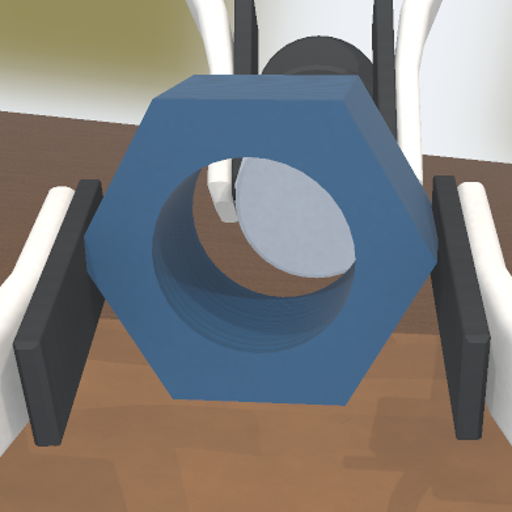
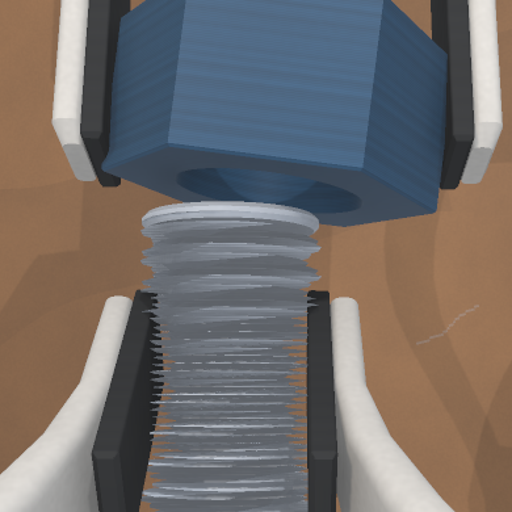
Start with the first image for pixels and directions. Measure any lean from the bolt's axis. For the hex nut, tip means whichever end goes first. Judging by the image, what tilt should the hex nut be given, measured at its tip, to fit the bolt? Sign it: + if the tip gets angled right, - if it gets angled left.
-7°
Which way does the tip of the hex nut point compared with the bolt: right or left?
Right
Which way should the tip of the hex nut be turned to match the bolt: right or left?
Left
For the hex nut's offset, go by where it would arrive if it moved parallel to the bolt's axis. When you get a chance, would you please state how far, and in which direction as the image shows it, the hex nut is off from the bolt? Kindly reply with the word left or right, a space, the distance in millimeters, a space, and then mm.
left 4.1 mm
